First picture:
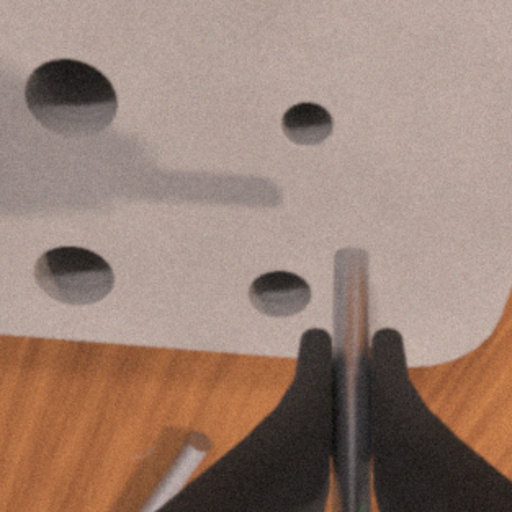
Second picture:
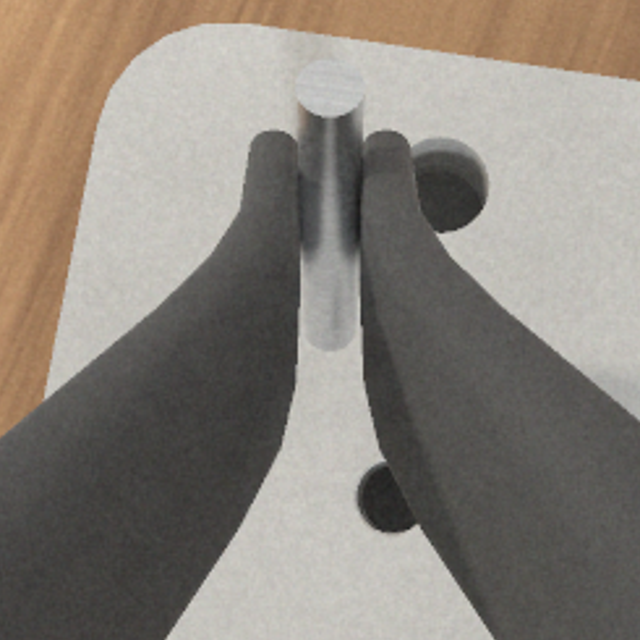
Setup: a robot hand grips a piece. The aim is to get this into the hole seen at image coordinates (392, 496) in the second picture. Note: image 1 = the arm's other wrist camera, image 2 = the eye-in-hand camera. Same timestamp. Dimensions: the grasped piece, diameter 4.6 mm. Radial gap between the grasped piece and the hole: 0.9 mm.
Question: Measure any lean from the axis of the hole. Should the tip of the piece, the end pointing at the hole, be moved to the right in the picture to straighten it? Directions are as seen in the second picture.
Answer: Yes
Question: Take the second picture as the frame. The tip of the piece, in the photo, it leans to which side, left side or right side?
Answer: left
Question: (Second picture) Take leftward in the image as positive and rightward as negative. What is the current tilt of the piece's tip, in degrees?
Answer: 3°
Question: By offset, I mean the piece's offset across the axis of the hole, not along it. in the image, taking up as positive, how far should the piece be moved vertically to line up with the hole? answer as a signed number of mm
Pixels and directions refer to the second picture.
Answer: -14 mm
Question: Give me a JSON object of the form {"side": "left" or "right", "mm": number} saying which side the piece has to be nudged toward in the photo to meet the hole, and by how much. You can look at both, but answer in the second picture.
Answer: {"side": "right", "mm": 5}
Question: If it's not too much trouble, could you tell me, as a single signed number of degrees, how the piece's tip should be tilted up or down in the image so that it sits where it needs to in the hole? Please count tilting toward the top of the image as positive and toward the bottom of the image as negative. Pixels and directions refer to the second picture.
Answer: +19°
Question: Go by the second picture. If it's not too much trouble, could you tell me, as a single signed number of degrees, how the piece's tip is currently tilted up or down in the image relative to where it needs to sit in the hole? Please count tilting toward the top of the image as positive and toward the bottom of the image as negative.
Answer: -19°
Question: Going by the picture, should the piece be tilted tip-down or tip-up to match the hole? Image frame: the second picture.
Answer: tip-up
